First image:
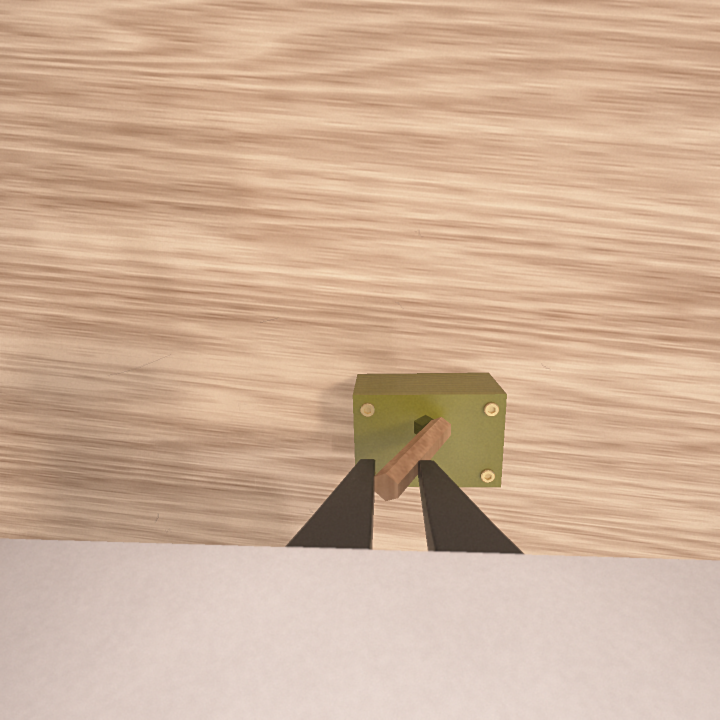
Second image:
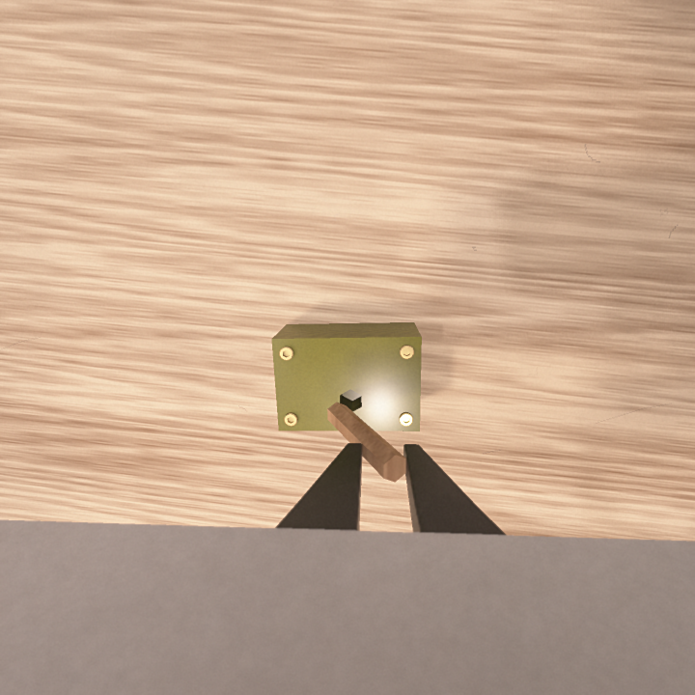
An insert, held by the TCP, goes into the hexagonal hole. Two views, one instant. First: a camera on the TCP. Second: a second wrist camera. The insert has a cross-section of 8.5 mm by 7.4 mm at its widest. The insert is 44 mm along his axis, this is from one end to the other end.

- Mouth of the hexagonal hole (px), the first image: [425, 426]
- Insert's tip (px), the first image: [440, 427]
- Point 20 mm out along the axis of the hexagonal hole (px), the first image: [430, 451]
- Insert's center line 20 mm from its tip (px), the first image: [419, 451]
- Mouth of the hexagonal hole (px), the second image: [350, 401]
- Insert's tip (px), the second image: [336, 412]
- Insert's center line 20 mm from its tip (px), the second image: [359, 434]
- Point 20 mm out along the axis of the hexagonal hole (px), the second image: [347, 423]
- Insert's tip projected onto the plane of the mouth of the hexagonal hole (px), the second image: [338, 406]
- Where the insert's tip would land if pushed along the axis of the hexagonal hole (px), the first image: [438, 421]
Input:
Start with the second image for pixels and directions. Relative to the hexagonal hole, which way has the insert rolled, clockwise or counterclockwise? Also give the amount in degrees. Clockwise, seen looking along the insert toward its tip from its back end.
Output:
1 deg clockwise
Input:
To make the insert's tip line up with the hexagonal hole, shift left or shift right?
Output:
Right
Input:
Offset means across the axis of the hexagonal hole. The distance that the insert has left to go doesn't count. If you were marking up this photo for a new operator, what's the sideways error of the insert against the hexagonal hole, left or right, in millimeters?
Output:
Left, 4.5 mm
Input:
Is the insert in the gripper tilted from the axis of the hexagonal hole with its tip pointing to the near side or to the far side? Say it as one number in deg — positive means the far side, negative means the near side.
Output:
6
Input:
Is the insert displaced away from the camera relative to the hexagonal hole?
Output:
Yes
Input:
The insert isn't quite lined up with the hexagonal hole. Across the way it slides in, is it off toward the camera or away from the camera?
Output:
away
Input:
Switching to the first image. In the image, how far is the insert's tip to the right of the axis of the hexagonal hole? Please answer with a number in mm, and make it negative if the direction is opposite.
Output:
5.4
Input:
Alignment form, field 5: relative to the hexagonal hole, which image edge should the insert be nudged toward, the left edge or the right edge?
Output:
Left edge
